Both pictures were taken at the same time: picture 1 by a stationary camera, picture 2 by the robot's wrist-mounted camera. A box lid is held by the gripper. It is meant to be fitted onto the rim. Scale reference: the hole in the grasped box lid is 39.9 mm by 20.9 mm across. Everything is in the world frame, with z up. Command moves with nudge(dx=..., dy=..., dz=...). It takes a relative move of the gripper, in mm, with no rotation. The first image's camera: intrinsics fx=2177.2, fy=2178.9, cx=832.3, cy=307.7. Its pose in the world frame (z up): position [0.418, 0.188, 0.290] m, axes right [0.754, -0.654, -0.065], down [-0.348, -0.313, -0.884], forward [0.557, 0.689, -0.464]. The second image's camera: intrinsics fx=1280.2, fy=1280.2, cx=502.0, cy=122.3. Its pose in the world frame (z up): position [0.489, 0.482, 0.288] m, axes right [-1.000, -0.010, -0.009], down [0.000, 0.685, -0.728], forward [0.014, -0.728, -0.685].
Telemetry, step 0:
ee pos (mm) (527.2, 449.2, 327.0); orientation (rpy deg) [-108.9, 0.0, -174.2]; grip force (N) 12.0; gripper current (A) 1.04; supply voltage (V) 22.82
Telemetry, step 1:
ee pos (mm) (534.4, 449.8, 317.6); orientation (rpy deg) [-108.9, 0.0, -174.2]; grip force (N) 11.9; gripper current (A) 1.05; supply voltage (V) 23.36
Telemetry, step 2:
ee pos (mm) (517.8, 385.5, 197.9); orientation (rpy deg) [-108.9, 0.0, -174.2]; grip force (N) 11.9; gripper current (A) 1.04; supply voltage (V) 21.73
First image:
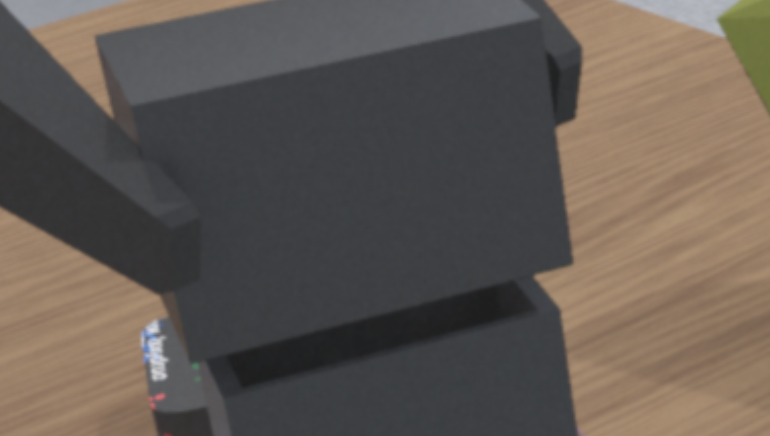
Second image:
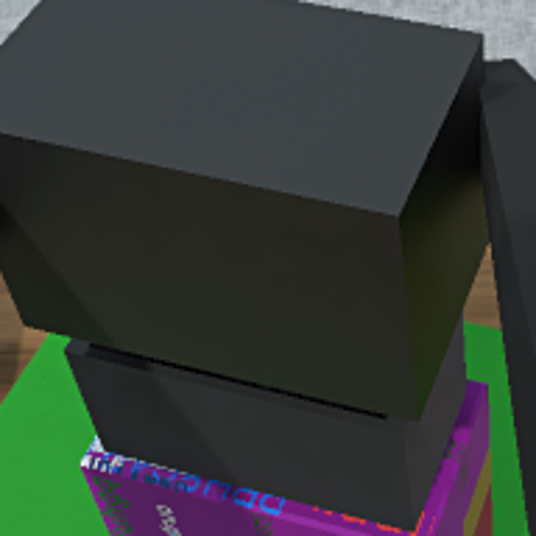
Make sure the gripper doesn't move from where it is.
nudge(dx=0.0, dy=0.0, dz=0.0)
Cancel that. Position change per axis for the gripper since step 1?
(-16.6, -64.3, -119.7)
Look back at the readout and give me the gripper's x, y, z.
(517.8, 385.5, 197.9)
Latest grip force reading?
11.9 N
